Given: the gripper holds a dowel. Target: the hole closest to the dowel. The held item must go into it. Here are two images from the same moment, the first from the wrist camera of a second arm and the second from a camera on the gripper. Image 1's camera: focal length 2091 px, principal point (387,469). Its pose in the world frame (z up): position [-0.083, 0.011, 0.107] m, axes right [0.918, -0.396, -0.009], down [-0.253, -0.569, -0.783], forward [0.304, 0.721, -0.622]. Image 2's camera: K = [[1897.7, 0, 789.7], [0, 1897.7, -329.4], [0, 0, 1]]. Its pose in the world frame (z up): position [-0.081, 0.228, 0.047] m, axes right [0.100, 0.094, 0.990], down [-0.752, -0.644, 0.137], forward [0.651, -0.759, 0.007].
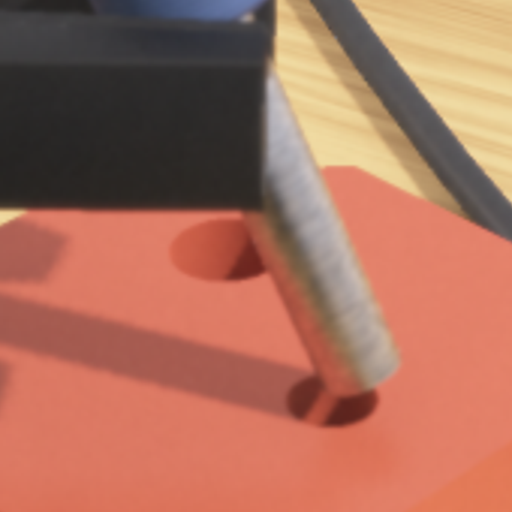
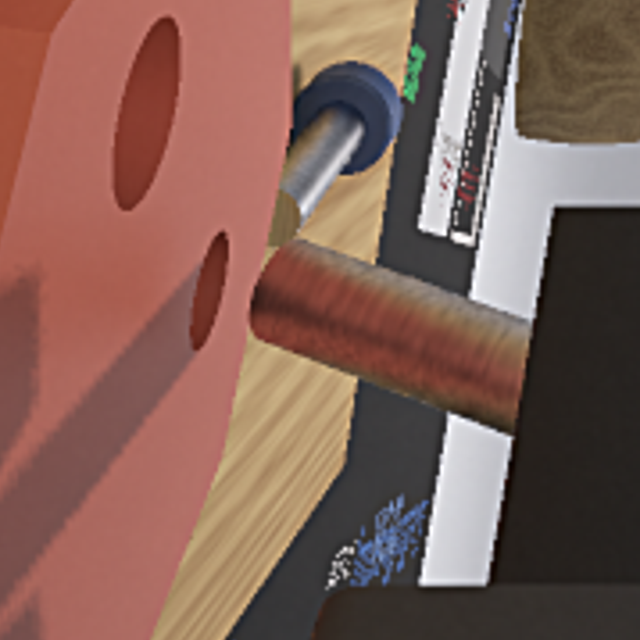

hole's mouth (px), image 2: (209,290)
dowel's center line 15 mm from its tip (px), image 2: (504,371)
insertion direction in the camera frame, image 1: [0.01, 0.78, 0.62]

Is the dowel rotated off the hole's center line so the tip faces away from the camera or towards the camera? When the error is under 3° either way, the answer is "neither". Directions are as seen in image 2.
away

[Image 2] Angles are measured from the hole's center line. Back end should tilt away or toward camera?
away
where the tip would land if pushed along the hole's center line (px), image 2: (222,281)
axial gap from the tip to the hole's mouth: 3.5 mm
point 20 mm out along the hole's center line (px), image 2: (560,338)
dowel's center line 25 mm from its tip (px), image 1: (214,46)

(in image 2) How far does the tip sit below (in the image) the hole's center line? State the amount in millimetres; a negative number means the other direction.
-0.6

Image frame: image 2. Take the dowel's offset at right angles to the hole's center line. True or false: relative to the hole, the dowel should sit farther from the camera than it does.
False

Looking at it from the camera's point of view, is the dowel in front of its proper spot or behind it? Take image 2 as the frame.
behind
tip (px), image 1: (362,371)

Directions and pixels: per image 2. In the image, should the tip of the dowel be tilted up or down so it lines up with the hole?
down
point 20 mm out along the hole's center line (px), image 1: (324,150)
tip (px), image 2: (282,289)
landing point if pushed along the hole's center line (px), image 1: (362,411)
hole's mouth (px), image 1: (332,399)
